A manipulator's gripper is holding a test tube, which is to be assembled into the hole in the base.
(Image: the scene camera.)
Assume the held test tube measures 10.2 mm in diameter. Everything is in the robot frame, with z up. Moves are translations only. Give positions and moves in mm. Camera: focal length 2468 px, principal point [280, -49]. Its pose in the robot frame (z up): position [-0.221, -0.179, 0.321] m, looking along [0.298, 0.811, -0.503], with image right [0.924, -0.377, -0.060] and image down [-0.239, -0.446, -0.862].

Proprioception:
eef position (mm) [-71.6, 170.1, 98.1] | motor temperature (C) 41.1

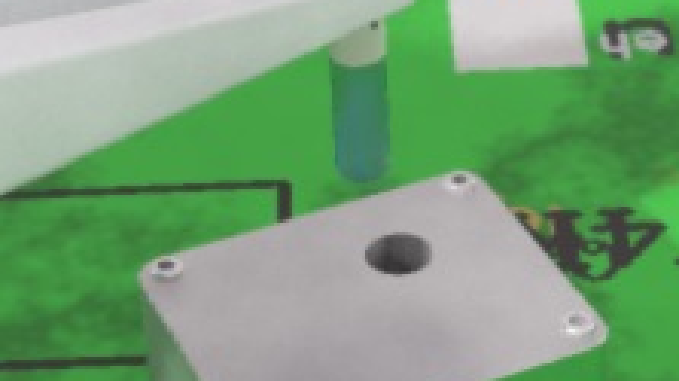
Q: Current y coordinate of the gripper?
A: 170.1 mm
